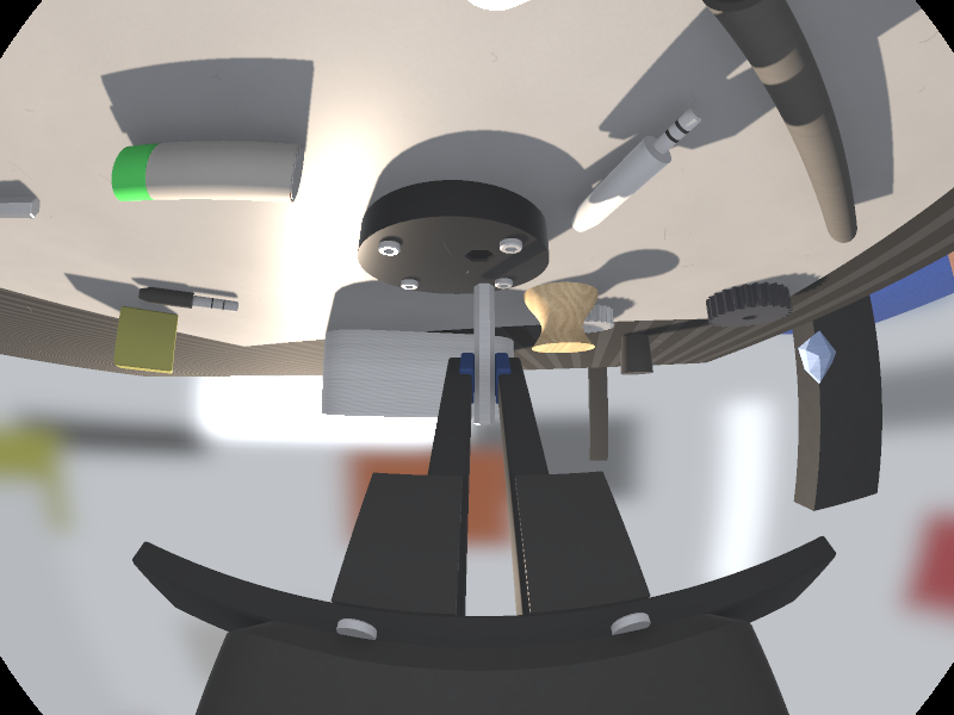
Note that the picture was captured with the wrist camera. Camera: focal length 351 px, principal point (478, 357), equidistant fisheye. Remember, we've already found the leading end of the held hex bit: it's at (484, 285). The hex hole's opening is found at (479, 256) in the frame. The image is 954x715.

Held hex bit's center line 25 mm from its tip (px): (484, 351)
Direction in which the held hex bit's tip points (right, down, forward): [0.00, -0.99, 0.14]
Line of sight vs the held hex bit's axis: 70°
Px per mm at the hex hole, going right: 3.1
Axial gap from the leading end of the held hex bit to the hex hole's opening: 2 mm
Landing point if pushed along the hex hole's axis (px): (484, 279)

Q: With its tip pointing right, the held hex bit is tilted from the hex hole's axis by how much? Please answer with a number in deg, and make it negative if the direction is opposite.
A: 0

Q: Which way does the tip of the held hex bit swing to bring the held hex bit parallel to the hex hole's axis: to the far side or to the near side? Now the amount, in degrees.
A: 0°

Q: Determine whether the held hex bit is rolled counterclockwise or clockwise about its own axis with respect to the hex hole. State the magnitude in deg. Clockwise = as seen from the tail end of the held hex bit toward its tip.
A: Hard to tell from this view: probably between 18° clockwise and 11° counterclockwise. A closer look or another angle would help.

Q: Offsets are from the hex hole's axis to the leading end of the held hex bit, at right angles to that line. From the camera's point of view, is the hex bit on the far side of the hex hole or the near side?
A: The far side

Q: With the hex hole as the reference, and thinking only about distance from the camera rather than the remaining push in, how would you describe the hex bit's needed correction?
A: Closer to the camera
